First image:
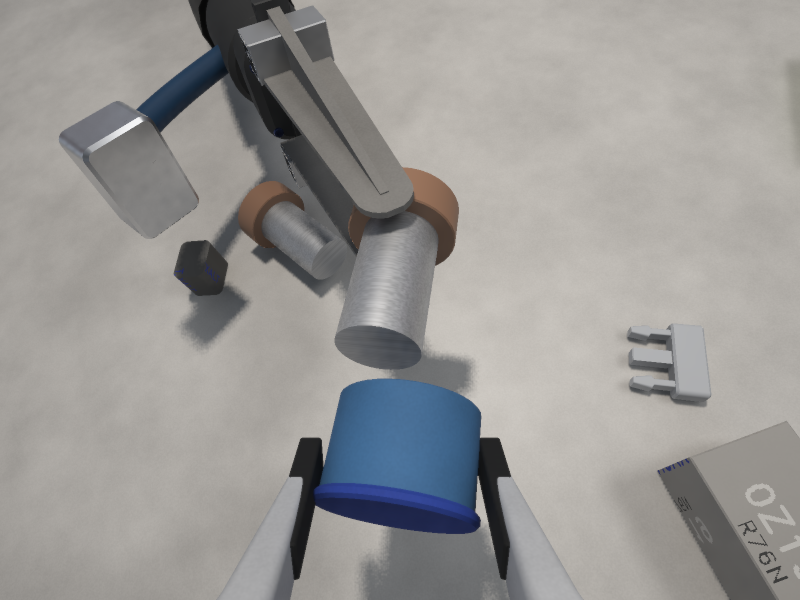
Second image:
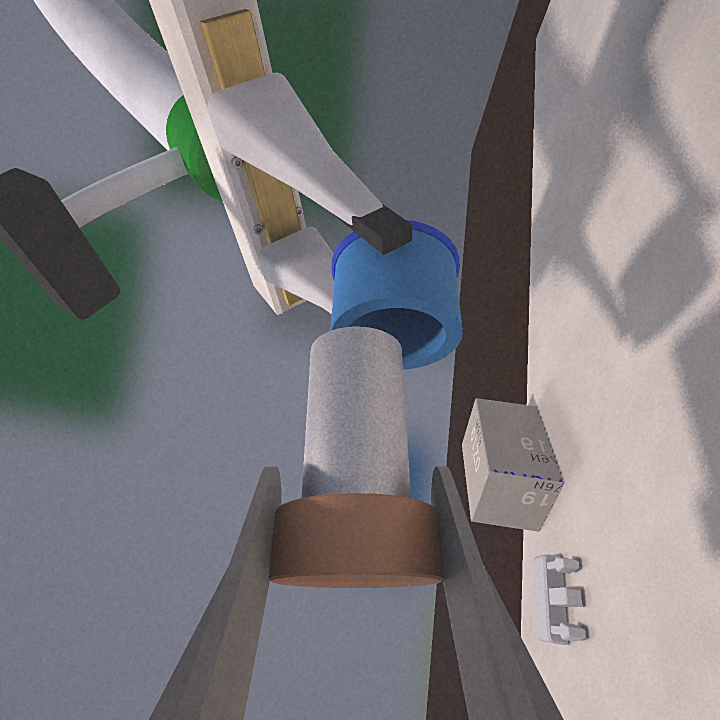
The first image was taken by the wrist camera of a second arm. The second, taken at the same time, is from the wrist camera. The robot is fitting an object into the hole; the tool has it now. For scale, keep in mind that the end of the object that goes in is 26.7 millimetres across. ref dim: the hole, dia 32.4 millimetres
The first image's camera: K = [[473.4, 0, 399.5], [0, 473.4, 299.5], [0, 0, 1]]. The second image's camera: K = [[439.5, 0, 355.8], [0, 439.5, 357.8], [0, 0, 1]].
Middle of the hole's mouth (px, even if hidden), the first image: (409, 407)
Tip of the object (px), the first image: (377, 349)
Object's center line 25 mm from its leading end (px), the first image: (391, 283)
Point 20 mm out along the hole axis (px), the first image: (418, 349)
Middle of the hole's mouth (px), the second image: (395, 338)
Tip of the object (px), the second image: (356, 352)
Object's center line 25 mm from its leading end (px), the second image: (356, 433)
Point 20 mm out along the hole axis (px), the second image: (396, 392)
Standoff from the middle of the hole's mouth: 12.6 mm
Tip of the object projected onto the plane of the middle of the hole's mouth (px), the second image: (357, 318)
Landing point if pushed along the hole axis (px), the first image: (370, 388)

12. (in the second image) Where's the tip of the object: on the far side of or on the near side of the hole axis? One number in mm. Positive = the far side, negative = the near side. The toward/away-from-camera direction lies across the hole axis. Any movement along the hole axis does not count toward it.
-10.8

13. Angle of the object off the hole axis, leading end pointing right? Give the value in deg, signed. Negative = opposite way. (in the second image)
-2

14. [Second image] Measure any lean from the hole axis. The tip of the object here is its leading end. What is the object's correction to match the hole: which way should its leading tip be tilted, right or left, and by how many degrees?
Right, 2 degrees

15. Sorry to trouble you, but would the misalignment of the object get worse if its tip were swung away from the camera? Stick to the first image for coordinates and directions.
No

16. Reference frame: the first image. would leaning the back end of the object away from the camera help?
no

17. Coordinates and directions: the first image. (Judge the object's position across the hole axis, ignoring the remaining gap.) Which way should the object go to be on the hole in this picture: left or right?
right
